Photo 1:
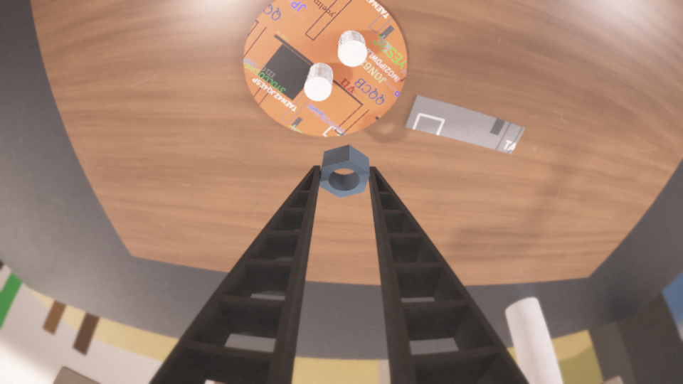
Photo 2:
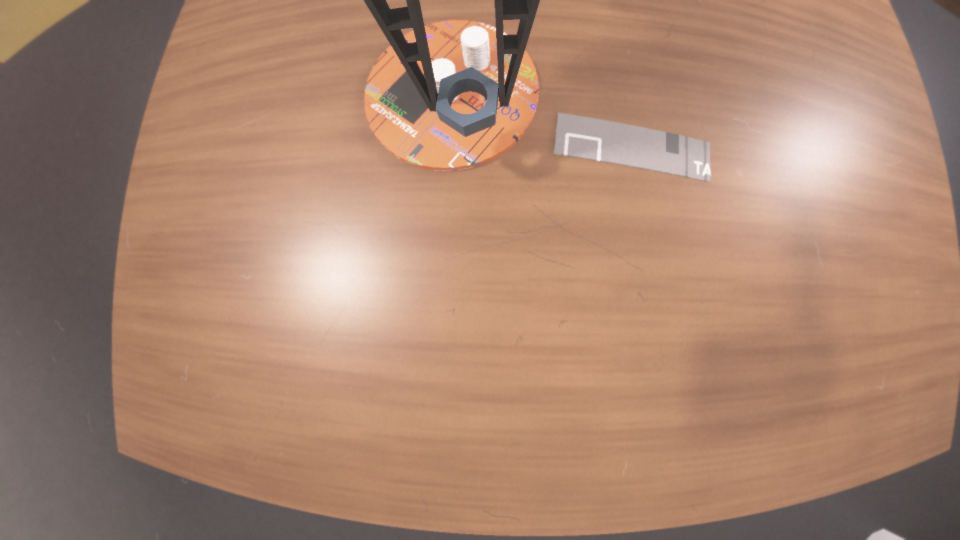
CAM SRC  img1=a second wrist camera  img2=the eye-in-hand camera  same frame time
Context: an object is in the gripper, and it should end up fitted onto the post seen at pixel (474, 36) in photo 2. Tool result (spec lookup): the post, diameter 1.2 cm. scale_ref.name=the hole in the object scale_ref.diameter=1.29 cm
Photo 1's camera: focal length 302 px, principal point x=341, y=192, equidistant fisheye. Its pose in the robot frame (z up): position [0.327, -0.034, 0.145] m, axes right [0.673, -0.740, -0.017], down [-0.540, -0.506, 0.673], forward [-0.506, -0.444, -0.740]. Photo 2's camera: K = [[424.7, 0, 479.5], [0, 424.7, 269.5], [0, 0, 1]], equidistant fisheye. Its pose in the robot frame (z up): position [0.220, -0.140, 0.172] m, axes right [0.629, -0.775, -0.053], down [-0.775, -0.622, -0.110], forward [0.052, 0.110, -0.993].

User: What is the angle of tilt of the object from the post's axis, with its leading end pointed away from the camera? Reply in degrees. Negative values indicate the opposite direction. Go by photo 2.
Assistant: +5
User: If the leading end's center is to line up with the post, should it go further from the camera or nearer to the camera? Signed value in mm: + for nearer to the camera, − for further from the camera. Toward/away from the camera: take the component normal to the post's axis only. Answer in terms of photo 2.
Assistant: -44.0
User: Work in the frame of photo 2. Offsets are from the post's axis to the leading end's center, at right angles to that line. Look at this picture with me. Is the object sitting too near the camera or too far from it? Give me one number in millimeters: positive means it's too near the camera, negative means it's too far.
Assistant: +44.0 mm
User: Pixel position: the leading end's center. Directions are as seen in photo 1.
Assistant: x=344, y=163
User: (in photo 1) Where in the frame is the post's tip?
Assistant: x=352, y=53
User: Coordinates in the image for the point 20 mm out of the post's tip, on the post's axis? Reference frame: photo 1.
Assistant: x=353, y=69
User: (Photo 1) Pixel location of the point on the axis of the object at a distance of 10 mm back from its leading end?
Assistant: x=344, y=179
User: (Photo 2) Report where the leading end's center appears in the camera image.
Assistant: x=469, y=108
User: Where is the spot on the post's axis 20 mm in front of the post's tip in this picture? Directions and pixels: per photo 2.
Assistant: x=471, y=5
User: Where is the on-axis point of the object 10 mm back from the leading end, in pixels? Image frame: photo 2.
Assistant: x=467, y=96
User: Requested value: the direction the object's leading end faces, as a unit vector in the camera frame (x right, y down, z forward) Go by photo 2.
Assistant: [0.05, 0.03, 1.00]
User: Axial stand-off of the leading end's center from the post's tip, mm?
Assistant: 15.8 mm
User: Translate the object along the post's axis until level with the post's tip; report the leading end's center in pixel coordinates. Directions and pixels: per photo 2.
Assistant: x=472, y=127
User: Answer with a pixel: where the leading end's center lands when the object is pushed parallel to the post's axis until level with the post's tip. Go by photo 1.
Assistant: x=344, y=143
